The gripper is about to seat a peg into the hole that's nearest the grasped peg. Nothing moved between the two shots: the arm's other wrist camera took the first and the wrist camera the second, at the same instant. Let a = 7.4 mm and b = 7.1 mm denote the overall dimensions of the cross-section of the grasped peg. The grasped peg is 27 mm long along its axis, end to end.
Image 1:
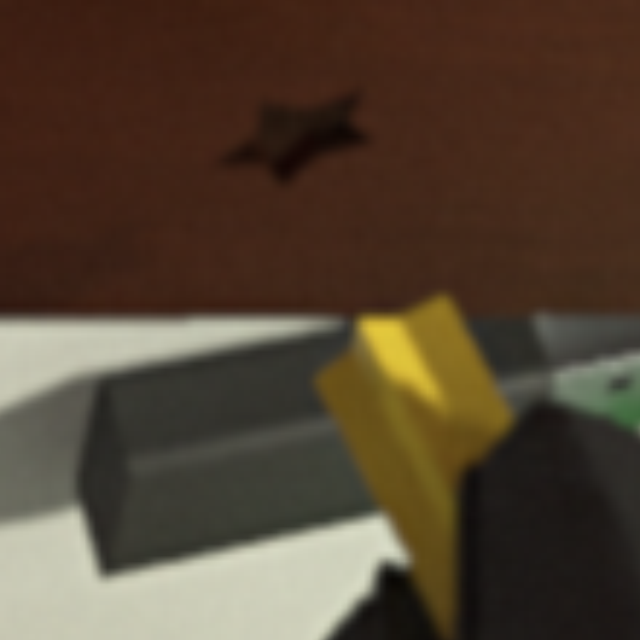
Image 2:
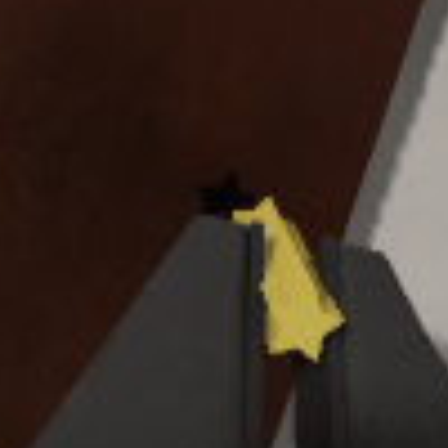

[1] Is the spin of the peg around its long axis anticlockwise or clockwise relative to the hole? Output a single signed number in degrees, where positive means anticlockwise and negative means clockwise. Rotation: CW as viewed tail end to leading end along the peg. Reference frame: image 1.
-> -1
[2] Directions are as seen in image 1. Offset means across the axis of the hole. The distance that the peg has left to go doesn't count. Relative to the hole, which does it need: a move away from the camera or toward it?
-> toward
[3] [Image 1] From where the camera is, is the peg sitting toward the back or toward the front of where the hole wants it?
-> back
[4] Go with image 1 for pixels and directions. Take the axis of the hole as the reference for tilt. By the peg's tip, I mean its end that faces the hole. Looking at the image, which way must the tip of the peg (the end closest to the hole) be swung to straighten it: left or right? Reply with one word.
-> right
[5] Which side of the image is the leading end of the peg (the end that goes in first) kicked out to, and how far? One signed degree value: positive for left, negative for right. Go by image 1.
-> 8°
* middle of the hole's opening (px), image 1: (299, 137)
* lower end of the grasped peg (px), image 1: (388, 343)
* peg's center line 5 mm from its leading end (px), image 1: (434, 429)
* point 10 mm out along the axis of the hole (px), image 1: (360, 313)
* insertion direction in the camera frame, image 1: [-0.36, -0.81, 0.47]
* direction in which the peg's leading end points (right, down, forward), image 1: [-0.48, -0.76, 0.44]
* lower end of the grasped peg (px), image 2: (259, 227)
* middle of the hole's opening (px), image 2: (224, 202)
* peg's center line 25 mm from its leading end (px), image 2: (299, 317)
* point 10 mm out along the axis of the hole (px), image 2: (239, 239)
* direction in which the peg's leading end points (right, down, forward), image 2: [-0.24, -0.19, 0.95]
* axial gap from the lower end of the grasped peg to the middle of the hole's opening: 11 mm
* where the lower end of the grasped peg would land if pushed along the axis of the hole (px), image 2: (242, 188)
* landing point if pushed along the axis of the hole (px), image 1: (323, 158)
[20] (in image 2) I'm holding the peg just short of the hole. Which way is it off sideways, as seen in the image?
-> Right.
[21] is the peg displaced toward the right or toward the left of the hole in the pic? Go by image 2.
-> toward the right
